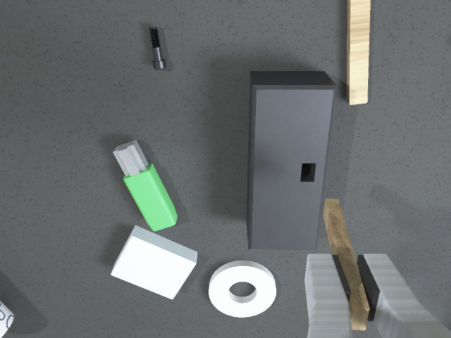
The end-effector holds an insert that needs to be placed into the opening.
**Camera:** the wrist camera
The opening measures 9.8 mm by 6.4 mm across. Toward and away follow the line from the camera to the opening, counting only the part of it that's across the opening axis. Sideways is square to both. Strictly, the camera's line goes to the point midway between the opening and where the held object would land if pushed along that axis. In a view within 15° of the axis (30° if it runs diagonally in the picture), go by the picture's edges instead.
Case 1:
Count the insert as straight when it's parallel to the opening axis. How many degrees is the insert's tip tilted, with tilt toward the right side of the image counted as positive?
5°
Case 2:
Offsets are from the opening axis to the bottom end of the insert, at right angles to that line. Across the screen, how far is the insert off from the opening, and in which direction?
3.5 mm to the right
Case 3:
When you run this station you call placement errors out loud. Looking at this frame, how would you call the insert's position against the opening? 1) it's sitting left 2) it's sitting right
2
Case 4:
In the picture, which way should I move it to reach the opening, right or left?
left
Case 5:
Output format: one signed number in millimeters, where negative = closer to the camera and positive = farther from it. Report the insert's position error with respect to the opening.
5.5
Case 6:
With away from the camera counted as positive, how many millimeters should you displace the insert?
-5.5 mm
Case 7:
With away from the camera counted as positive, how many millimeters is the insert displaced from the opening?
5.5 mm
